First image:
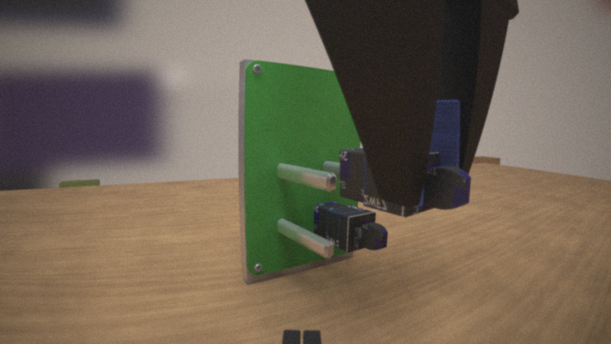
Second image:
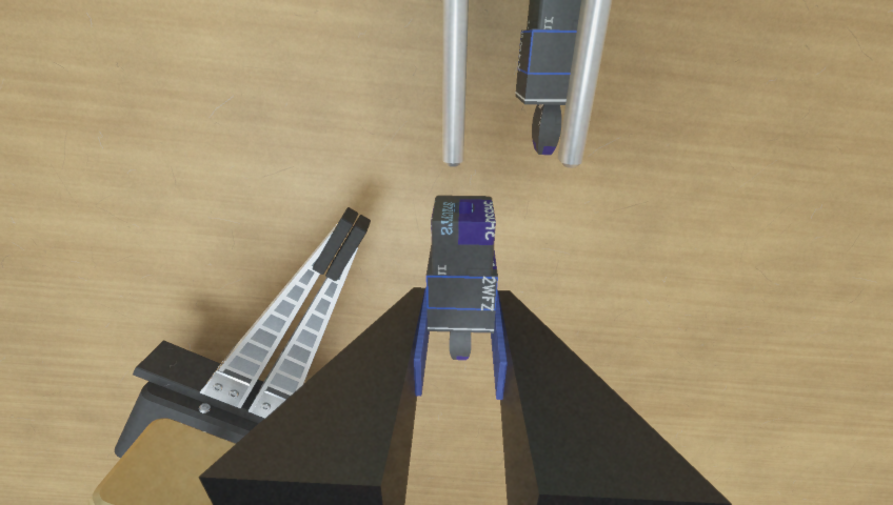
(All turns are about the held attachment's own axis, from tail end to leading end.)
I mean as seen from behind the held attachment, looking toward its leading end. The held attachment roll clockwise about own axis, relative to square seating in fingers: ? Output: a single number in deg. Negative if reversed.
0.0
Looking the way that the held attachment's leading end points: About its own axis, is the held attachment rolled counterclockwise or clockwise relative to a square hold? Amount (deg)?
0.0 degrees
